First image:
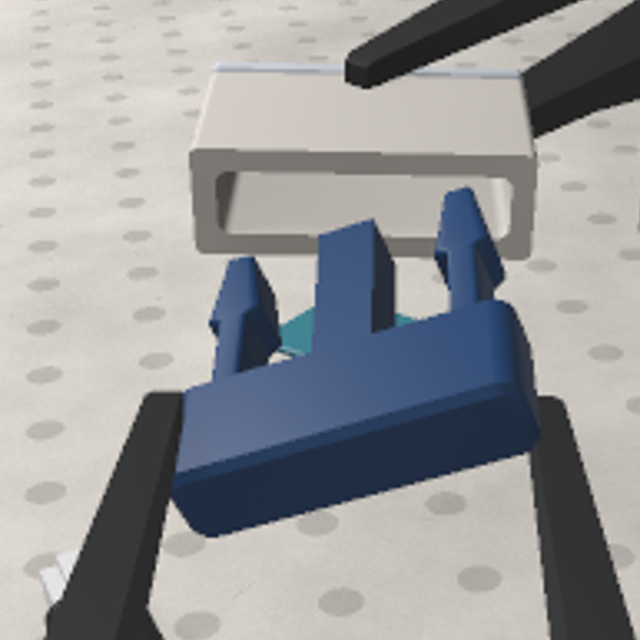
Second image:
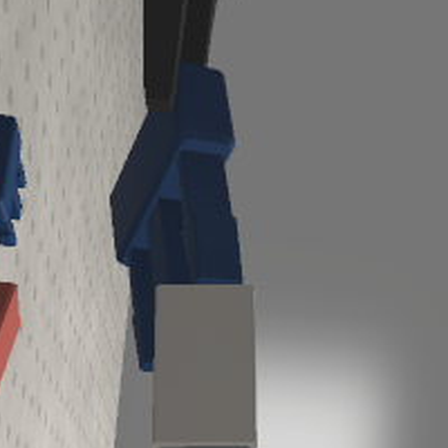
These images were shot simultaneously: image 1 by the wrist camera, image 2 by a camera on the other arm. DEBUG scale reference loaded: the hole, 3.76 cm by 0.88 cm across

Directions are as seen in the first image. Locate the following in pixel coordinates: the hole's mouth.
(364, 205)
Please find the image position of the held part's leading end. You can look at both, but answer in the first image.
(357, 247)
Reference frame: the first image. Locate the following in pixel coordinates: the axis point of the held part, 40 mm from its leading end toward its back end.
(350, 467)
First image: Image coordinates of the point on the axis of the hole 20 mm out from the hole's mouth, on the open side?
(360, 283)
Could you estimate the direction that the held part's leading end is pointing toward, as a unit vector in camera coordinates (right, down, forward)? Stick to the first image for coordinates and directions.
[-0.03, -0.67, 0.74]
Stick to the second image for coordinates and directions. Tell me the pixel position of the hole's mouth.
(208, 352)
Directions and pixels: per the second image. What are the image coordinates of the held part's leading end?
(187, 329)
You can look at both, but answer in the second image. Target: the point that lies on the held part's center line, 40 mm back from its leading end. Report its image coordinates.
(162, 140)
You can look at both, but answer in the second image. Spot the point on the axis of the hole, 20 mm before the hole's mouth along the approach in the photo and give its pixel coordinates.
(208, 251)
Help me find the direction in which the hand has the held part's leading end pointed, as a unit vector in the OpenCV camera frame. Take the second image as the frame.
[0.15, 0.93, -0.34]
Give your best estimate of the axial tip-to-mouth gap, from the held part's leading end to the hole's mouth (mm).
4.8 mm
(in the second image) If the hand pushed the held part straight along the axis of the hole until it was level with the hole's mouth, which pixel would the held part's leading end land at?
(187, 354)
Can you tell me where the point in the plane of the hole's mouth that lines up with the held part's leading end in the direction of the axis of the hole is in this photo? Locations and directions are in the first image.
(358, 230)
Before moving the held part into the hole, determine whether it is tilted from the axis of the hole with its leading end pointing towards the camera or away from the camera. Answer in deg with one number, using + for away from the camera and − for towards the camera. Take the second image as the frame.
0
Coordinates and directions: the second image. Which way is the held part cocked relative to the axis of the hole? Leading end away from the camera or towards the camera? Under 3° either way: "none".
none
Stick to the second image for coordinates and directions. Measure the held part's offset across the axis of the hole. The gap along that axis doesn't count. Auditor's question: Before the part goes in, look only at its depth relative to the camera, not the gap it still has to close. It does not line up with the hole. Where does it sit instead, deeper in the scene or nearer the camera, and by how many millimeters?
Deeper in the scene, 0.8 mm
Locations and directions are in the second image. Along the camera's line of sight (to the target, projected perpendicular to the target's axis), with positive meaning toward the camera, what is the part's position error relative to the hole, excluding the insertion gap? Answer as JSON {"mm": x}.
{"mm": -0.8}
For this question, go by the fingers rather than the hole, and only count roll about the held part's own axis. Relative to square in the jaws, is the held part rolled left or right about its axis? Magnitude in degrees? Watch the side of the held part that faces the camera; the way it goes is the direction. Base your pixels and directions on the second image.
Right, 22°
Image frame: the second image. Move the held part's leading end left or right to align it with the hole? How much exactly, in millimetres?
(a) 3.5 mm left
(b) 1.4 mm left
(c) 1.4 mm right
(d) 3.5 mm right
d
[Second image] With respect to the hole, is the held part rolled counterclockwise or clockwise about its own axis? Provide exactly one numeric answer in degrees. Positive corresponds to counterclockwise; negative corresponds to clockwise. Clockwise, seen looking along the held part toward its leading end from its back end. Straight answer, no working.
22
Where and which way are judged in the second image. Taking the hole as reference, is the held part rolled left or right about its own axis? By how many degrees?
Right, 22°
